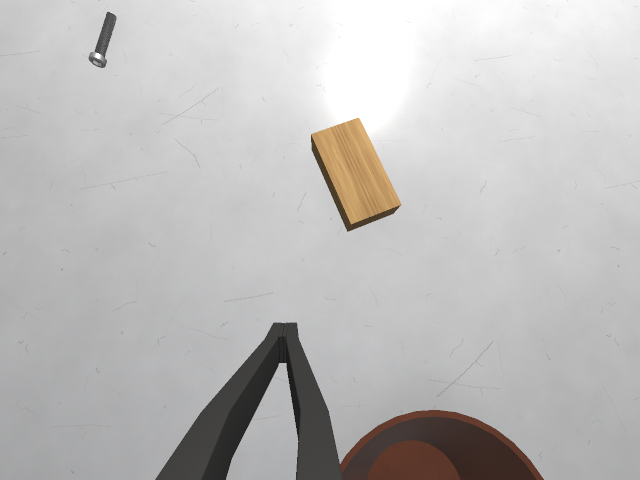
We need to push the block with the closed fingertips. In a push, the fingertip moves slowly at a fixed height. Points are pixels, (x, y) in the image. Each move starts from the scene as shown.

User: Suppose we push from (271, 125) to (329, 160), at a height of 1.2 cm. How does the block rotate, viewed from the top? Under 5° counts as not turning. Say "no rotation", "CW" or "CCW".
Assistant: CW

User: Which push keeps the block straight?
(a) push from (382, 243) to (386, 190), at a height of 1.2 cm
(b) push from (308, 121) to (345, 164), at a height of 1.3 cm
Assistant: (b)

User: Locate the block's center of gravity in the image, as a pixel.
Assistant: (353, 175)

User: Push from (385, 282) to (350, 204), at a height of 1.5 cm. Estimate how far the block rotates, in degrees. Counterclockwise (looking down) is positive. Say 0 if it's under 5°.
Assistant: -14

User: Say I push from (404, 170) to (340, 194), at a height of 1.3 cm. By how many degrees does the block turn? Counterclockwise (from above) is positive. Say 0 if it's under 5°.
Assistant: -55

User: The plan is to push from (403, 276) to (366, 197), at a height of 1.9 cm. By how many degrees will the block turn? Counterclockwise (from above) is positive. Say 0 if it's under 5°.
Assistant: 0
